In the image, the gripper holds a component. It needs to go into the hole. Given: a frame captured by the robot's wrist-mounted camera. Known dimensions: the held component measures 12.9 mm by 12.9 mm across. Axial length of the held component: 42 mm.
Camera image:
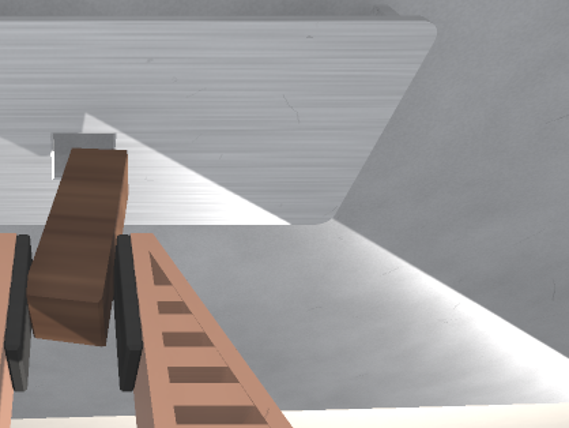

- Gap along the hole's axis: 6 mm
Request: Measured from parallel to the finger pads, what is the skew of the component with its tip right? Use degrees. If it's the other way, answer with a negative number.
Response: 11
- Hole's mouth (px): (82, 157)
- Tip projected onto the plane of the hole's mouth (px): (100, 153)
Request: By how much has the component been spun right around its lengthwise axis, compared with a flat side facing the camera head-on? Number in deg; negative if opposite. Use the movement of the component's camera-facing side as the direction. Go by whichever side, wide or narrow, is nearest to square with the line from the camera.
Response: -14
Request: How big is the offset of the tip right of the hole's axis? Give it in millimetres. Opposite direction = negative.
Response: 4
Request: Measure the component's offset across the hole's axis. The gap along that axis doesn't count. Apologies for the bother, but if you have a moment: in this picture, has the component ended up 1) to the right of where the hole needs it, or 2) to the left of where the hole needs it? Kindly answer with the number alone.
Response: 1
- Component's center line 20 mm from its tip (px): (87, 228)
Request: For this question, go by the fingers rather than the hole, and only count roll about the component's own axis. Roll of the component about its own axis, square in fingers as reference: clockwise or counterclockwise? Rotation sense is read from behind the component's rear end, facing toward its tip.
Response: Counterclockwise
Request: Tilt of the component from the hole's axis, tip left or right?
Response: Right
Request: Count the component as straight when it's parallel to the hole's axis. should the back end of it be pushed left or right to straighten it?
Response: right
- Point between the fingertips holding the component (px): (73, 259)
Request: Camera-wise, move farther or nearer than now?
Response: Farther
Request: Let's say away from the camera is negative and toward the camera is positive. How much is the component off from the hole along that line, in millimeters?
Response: +1 mm
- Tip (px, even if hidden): (101, 169)
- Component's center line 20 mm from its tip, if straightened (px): (105, 237)
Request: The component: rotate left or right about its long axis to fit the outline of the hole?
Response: Right
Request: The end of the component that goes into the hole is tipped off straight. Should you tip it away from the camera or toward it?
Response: toward
